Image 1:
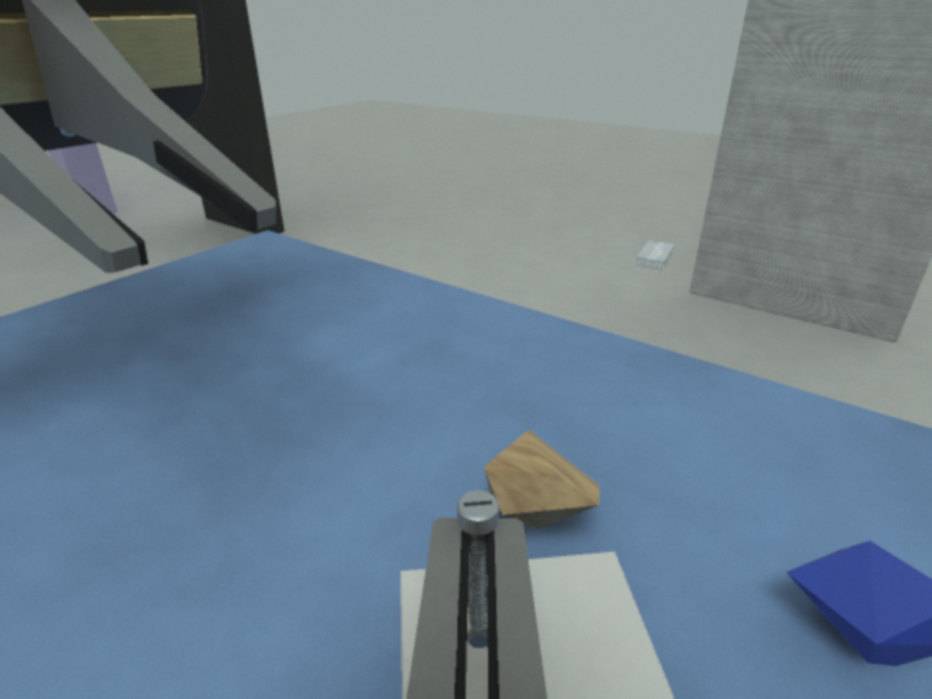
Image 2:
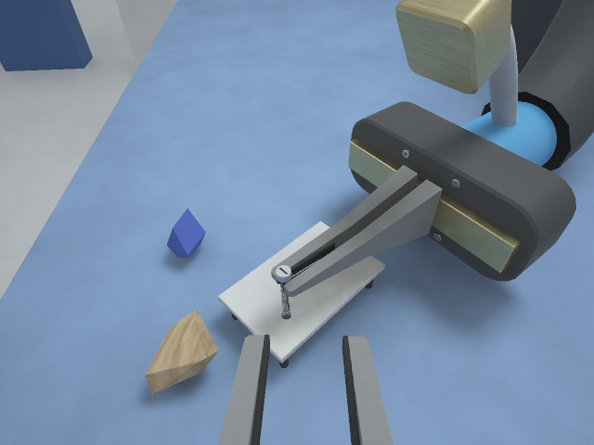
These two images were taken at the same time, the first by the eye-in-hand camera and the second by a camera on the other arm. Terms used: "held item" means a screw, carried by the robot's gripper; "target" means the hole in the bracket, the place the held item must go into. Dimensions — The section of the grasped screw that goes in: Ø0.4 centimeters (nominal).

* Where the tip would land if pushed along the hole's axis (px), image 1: (477, 635)
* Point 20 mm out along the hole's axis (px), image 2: (284, 293)
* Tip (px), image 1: (477, 622)
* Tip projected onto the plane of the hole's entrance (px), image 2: (286, 315)
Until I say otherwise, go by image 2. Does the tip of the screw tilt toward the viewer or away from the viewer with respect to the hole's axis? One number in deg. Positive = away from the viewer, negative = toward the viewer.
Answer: 0
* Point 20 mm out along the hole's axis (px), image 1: (479, 572)
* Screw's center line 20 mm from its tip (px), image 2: (284, 288)
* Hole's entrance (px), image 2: (286, 314)
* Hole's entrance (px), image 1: (479, 635)
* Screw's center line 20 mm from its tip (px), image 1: (477, 556)
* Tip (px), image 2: (286, 310)
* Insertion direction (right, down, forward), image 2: [0.02, 0.71, 0.71]
